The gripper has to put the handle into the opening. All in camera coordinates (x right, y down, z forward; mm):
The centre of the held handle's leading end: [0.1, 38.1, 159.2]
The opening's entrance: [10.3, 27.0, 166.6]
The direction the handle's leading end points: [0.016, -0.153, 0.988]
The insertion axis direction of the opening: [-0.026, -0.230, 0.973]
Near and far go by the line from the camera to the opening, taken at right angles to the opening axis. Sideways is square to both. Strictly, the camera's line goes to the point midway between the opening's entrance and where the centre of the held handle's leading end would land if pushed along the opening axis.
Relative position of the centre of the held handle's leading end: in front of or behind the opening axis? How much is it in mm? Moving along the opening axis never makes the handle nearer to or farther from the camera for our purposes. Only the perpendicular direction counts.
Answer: Behind, 7.6 mm
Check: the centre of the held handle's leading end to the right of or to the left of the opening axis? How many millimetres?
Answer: Left, 11.6 mm
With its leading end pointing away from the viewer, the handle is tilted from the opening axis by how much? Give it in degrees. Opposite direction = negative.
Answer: 5
